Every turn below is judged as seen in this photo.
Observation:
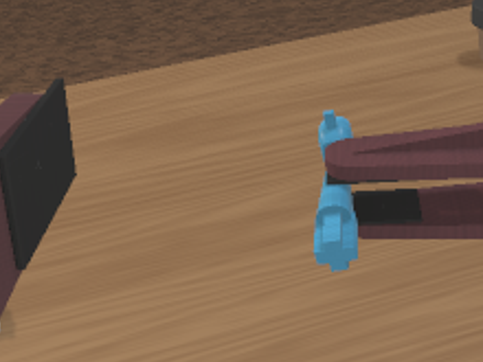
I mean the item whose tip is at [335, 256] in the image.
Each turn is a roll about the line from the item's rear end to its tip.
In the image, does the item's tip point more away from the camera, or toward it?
Toward
